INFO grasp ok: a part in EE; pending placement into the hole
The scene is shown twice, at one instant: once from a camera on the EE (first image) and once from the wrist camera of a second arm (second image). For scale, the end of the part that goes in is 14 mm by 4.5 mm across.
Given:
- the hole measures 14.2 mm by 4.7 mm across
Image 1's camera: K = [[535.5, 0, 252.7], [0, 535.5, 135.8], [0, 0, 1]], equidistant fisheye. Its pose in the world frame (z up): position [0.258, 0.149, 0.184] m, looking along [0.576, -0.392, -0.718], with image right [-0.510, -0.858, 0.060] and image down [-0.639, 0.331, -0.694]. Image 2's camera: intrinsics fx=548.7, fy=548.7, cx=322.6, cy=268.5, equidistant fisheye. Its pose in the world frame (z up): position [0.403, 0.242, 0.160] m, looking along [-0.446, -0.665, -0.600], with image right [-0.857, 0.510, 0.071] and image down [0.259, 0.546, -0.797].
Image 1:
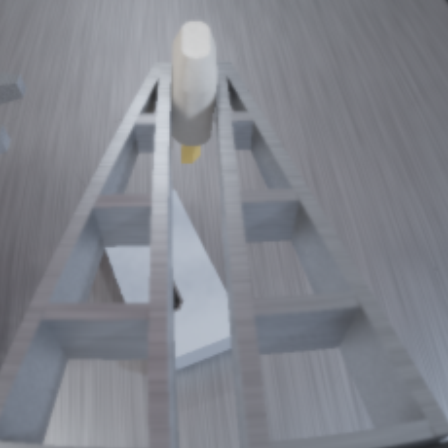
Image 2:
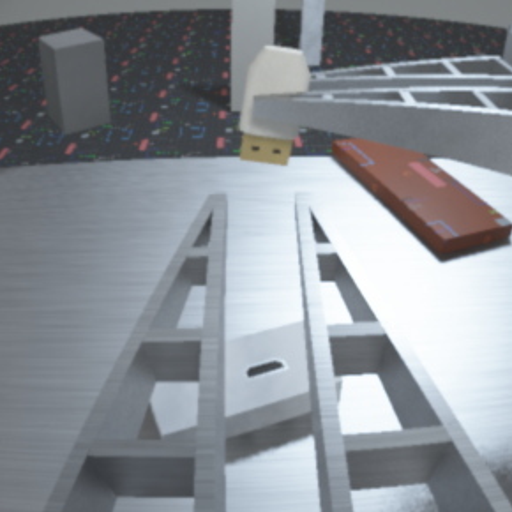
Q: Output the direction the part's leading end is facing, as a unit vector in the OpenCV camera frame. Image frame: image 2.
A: [-0.20, 0.82, 0.54]
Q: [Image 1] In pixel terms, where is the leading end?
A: (190, 139)
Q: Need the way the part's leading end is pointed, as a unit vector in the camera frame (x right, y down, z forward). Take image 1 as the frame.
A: [-0.12, 0.59, 0.80]
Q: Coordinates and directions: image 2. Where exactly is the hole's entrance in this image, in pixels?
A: (264, 368)
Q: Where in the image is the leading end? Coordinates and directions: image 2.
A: (263, 160)
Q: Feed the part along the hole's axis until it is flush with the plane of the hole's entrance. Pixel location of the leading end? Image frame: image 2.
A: (262, 348)
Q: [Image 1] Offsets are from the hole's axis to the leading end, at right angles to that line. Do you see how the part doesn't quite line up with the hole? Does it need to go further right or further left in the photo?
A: It needs to go further left.
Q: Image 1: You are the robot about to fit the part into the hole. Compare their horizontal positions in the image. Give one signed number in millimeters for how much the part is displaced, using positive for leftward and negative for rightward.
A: -10 mm
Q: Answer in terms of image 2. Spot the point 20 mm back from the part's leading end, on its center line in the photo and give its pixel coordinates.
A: (275, 95)
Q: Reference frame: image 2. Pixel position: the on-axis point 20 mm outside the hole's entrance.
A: (264, 328)
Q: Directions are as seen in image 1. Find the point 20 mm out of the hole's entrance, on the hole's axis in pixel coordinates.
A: (165, 264)
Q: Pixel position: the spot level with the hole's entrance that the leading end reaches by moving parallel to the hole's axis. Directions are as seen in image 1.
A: (197, 289)
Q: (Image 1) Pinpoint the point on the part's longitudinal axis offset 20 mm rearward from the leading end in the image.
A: (193, 84)
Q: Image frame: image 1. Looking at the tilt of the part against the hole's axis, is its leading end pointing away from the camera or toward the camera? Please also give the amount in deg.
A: away, 8°
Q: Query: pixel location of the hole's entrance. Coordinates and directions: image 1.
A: (169, 292)
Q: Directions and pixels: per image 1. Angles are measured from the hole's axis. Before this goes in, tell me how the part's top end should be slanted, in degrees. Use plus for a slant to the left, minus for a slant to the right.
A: +2°
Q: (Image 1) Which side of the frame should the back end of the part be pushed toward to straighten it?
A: Left
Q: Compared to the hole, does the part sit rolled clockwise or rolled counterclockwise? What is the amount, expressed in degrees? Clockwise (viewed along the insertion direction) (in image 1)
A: clockwise, 21°
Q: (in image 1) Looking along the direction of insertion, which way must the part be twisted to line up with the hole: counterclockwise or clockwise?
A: counterclockwise
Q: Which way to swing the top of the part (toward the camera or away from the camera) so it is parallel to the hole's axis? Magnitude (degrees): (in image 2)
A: toward, 3°
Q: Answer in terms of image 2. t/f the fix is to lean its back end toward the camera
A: true
